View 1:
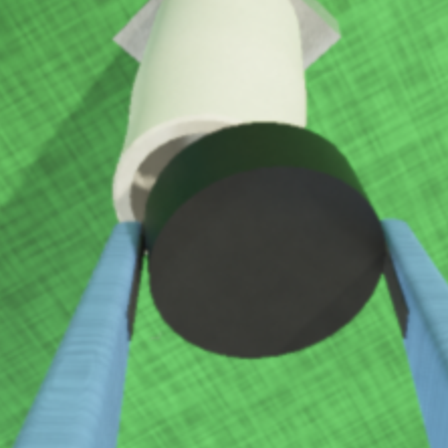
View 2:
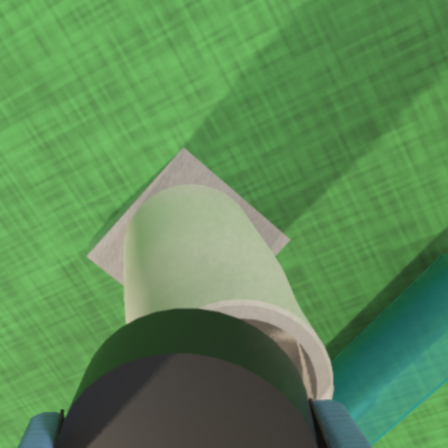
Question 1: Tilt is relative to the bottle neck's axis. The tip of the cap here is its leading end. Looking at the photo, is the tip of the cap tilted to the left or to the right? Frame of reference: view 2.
To the right.
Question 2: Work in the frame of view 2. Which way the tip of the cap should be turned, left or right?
It should be turned to the left.
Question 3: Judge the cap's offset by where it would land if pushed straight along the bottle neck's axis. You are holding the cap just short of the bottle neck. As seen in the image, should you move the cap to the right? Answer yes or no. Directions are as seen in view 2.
Yes
